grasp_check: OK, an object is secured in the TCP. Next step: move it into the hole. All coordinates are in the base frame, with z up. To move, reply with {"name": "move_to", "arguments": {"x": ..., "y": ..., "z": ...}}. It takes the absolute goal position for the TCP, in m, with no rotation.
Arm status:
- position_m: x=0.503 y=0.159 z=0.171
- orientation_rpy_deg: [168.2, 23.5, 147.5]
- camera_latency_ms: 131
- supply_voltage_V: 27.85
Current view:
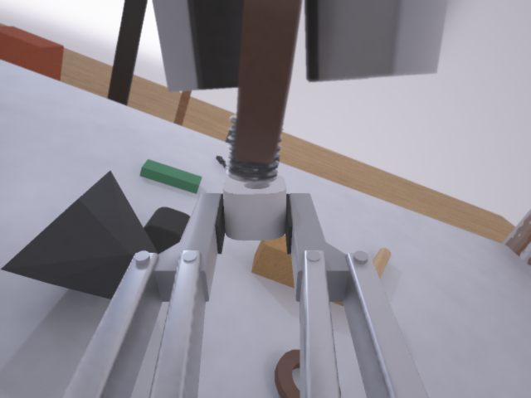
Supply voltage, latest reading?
27.85 V
